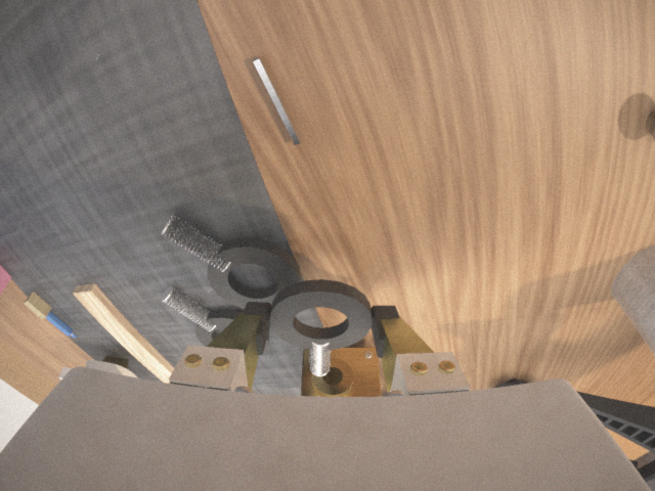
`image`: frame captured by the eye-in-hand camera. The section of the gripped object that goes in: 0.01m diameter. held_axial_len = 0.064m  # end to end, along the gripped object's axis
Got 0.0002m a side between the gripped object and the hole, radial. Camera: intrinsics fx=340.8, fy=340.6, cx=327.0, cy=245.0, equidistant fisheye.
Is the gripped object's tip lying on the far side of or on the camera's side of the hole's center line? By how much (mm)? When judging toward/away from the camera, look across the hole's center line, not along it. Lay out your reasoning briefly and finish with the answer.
Tip at [319, 368], hole at [332, 376]
Gap along the axis ≈ 0.8 mm
Pushed straight in, it lands at [319, 368]
Its miss has a component of 6.4 px away from the camera
Scale that way ≈ 1.74 px/mm
Offset = 6.4 / 1.74 = 3.7 mm
Final answer: far side, 3.7 mm

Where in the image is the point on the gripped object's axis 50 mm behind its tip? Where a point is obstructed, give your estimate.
[321, 308]

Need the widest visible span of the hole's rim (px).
21 px

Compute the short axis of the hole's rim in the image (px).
18 px

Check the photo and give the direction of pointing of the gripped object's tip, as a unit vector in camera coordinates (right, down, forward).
[-0.03, 0.74, 0.67]

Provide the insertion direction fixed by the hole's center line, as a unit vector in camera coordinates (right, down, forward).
[-0.03, 0.74, 0.67]

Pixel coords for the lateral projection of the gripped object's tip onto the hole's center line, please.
[332, 375]

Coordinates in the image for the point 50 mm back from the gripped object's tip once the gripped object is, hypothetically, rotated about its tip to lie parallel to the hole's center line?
[321, 308]

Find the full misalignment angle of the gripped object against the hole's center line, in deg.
0°
